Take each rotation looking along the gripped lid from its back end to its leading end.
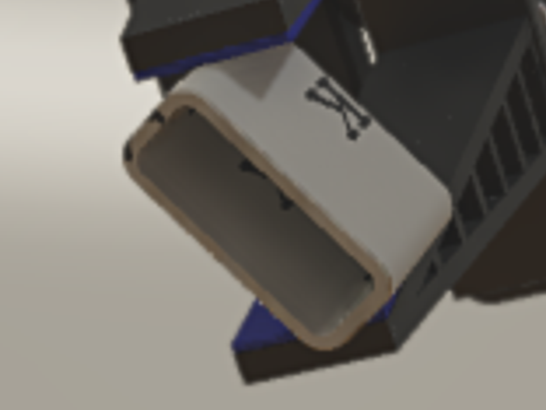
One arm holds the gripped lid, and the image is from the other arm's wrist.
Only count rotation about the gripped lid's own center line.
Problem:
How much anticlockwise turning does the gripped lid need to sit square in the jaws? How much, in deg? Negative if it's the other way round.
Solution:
32
